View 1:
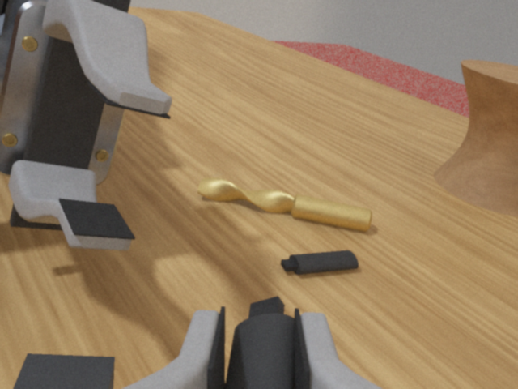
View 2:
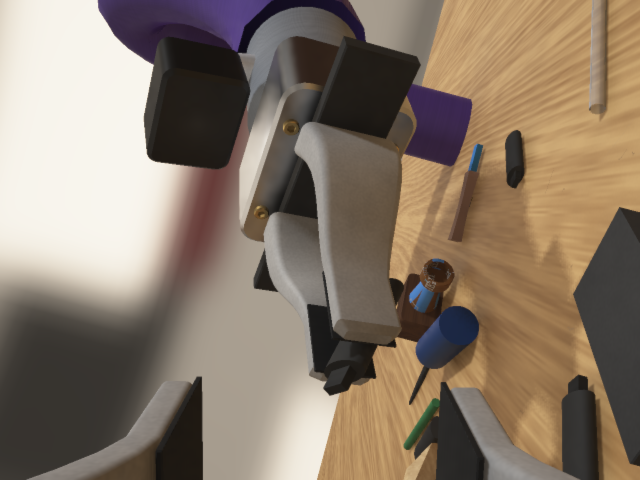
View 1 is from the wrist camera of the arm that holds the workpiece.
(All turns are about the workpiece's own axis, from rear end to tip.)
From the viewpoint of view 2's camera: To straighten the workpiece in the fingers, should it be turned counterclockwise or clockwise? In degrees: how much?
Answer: Counterclockwise, 28.8 degrees
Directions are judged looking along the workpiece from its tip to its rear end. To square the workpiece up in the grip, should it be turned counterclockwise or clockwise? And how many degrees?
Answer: Counterclockwise, 28.8 degrees
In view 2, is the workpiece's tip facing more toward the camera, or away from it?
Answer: Toward
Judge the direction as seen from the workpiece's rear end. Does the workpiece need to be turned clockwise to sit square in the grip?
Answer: Yes
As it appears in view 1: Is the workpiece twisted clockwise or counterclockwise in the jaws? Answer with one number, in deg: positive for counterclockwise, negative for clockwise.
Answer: 28.8
